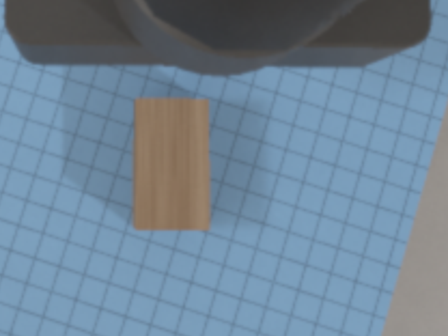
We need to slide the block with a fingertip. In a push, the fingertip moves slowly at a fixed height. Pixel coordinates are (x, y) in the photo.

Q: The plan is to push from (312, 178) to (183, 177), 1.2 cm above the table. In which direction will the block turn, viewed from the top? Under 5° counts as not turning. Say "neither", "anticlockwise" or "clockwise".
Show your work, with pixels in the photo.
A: In the photo, it goes mostly left.
The center of mass is at (170, 164).
The push's line passes below the center of mass.
Pushing left, below the center of mass, turns it clockwise.
Answer: clockwise
